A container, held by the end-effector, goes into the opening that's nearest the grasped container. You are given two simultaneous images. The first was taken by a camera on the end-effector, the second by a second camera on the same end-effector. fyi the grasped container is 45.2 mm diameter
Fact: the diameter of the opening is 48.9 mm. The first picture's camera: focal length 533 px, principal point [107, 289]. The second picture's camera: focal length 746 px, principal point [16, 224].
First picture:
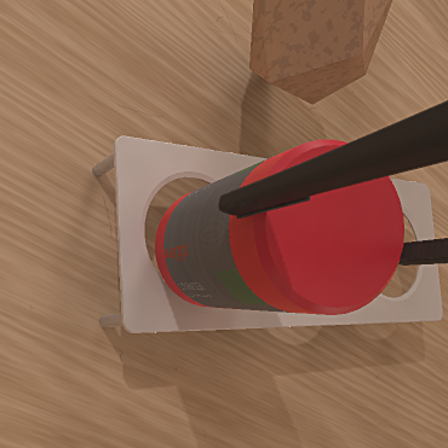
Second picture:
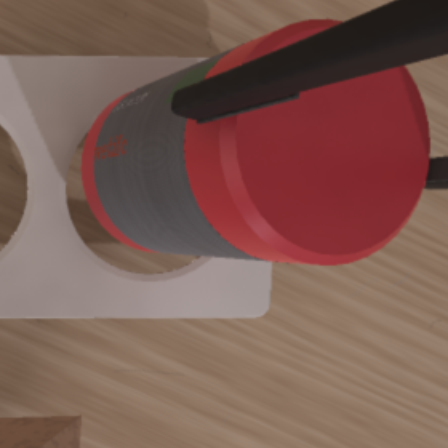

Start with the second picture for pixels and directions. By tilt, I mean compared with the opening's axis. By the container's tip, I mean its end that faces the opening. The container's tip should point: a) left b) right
b
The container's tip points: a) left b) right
a
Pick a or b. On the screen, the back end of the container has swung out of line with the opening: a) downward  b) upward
b
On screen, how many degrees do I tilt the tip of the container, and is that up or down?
6°, up
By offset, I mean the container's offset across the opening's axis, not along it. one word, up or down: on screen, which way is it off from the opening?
up
